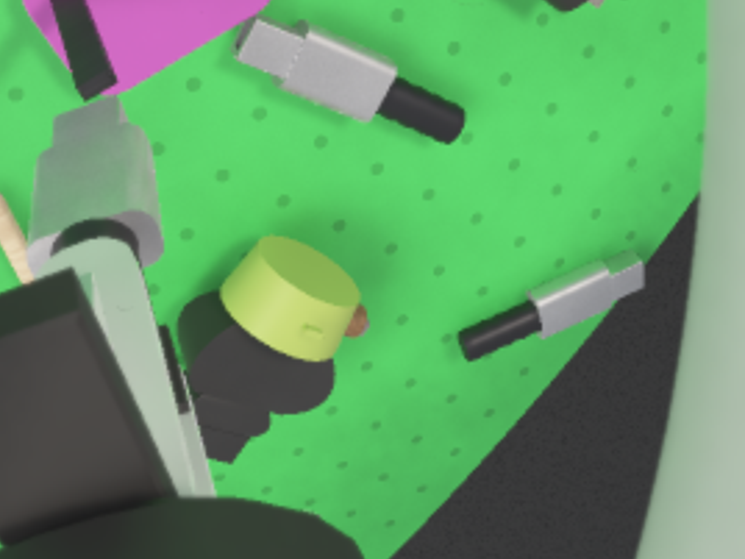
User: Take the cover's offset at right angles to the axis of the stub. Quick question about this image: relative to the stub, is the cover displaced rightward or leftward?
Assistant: It's displaced leftward.

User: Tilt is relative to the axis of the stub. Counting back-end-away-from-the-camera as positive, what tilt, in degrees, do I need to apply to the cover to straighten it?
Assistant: 4 degrees

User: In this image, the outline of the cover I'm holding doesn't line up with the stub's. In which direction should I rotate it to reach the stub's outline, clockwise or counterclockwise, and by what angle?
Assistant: Counterclockwise, 11°.

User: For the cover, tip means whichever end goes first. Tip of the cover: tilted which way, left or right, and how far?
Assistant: 6° to the right
